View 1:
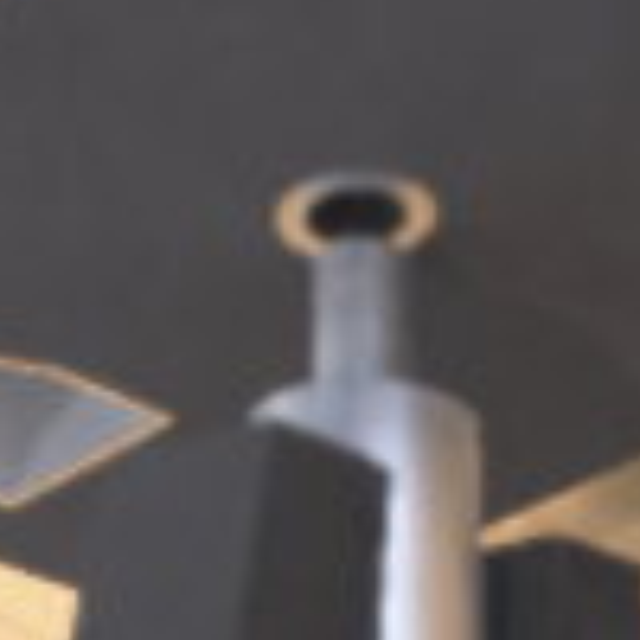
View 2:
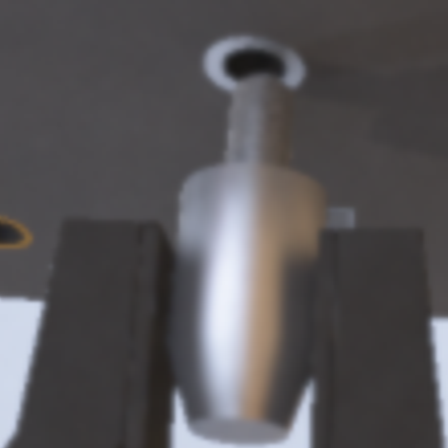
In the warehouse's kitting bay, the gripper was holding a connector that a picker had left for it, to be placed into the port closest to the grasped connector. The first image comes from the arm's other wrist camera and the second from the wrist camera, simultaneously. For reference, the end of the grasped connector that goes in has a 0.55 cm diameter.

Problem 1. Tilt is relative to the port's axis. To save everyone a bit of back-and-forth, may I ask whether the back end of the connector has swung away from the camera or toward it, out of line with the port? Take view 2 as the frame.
Away
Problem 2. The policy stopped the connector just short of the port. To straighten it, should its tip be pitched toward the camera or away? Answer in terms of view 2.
Its tip should be pitched away from the camera.
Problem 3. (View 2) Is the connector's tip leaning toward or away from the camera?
It's leaning toward the camera.
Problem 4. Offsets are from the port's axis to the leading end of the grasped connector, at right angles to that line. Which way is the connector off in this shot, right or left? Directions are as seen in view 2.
It's off to the right.
